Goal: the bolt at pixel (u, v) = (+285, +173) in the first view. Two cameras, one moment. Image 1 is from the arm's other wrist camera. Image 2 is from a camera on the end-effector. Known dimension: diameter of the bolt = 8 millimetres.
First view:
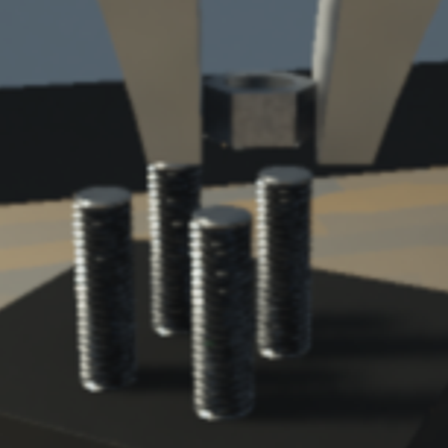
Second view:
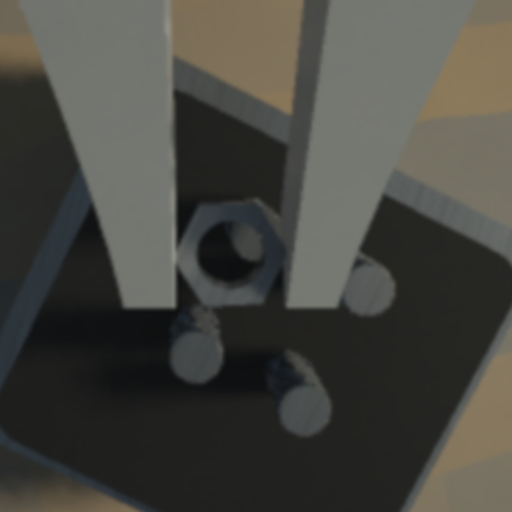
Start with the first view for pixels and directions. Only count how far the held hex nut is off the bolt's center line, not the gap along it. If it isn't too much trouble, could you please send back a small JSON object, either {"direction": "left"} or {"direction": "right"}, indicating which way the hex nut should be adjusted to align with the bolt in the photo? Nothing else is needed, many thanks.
{"direction": "right"}
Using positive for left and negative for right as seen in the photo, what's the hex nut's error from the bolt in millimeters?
+4 mm
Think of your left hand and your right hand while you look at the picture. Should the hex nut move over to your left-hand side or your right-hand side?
It should move over to the right-hand side.
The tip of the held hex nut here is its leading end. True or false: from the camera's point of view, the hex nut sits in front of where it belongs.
True
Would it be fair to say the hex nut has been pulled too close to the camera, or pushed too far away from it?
pulled
